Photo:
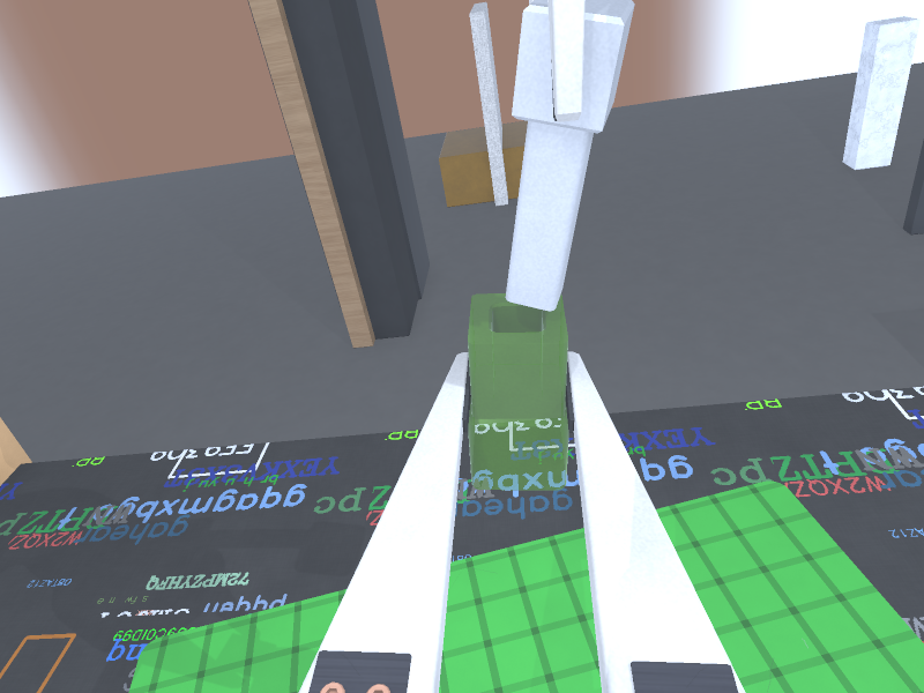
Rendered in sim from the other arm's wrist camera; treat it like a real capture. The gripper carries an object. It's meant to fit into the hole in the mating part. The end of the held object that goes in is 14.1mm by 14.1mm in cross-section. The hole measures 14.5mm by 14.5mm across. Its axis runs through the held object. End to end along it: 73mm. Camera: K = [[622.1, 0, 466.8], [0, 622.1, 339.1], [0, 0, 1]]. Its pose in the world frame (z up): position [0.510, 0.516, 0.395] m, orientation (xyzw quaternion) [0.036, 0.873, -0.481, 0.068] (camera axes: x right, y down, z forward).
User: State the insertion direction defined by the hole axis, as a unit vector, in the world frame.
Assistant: [0.10, -0.03, -0.99]
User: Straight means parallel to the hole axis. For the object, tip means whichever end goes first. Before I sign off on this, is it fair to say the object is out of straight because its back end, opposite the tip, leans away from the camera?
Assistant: No
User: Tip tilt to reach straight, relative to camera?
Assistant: 6° toward the camera.
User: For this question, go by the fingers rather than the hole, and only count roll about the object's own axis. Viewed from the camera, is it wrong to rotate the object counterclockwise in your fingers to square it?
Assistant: No
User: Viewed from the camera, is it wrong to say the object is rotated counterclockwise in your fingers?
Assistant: Yes
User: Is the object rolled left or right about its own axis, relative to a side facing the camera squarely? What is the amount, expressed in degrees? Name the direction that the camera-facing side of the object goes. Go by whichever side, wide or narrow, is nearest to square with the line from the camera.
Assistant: Left, 7 degrees
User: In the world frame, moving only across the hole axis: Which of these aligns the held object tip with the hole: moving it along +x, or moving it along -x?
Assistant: +x
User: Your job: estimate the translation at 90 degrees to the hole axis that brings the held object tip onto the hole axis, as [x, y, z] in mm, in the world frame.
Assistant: [4.9, 0.6, 0.5]
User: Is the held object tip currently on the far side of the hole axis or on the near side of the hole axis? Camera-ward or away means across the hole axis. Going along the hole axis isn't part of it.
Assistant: Far side
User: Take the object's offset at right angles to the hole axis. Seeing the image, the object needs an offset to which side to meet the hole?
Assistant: The left
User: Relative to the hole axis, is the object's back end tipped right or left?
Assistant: Right
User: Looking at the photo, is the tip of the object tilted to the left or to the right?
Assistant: To the left.
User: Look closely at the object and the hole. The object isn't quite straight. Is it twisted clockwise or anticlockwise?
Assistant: clockwise
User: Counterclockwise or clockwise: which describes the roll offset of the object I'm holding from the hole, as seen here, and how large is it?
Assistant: Clockwise, 14°.
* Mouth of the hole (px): (517,316)
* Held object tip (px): (534,292)
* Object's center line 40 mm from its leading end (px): (557,155)
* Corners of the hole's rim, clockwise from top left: (492,304), (541,303), (543,330), (491,331)
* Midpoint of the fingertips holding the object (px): (557,112)
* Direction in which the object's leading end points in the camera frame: [-0.06, 0.76, 0.65]
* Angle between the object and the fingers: 17 degrees
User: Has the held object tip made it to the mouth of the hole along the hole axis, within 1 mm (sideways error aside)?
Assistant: No
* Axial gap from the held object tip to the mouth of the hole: 7 mm
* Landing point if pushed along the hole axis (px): (534,315)
